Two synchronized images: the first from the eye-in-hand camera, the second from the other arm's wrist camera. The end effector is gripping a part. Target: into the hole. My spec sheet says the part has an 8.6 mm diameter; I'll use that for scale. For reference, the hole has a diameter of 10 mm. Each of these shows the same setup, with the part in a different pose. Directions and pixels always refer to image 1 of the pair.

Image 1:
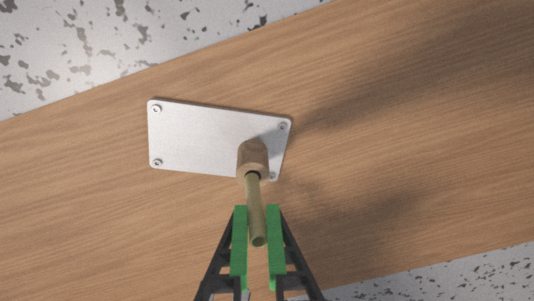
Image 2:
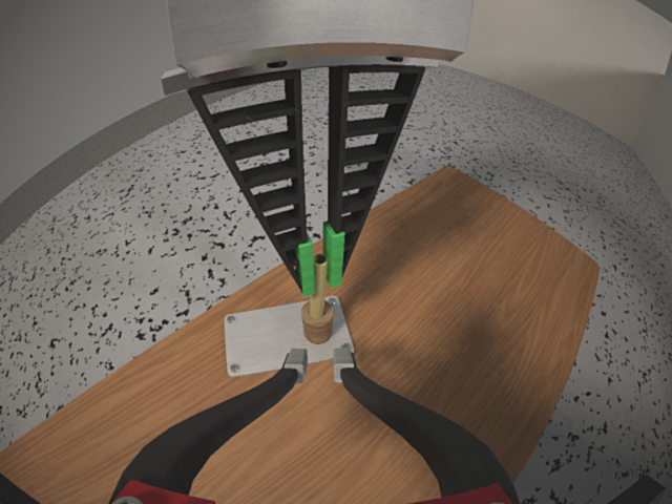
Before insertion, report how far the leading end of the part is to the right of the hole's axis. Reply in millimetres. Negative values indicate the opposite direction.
-0.8

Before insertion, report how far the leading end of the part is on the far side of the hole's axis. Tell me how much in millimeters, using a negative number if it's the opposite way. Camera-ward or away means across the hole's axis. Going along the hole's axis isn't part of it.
1.2

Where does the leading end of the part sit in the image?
(251, 178)

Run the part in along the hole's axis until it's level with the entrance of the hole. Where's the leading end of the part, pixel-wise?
(251, 178)

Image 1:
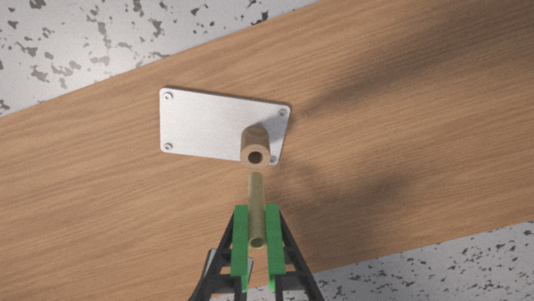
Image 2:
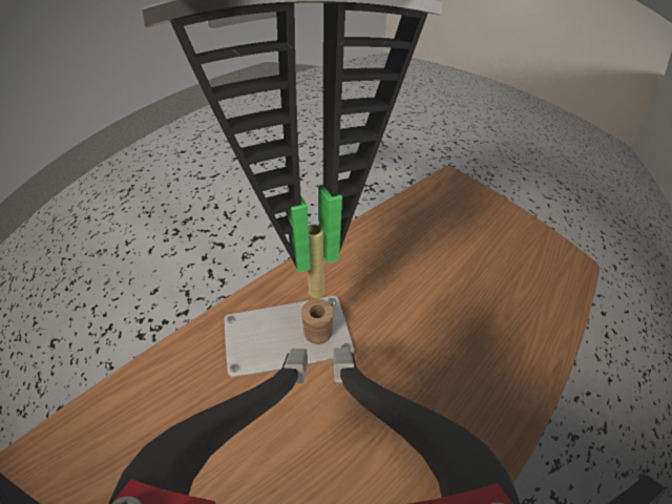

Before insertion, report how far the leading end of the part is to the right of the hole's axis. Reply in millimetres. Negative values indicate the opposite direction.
0.0

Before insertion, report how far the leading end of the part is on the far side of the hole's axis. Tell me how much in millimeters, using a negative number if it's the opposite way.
0.0

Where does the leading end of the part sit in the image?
(255, 177)

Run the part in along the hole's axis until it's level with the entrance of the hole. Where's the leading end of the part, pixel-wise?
(255, 157)

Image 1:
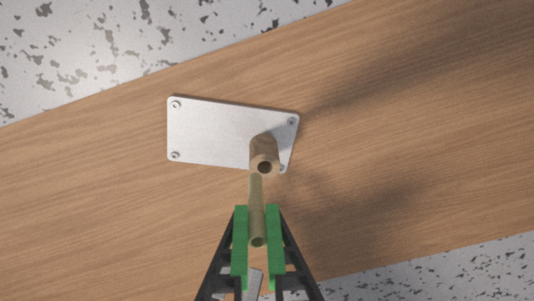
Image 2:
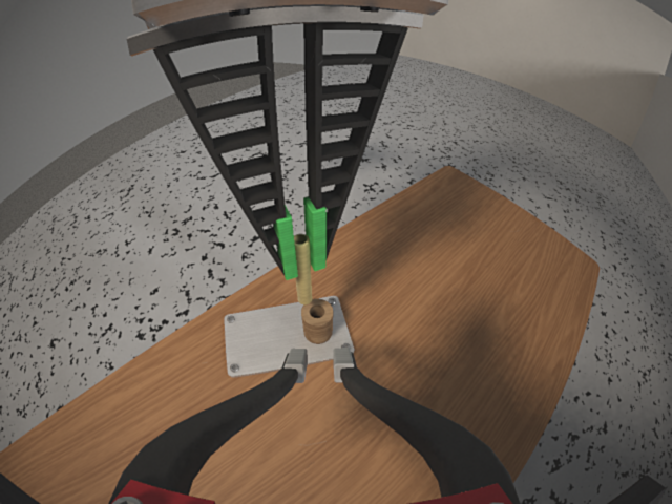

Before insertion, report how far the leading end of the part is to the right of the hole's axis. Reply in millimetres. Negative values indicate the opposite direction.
-6.4

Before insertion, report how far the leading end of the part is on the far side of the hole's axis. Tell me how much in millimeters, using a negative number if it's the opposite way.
-2.7

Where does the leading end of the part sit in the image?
(255, 178)

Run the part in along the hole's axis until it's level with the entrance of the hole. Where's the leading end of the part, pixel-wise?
(254, 164)
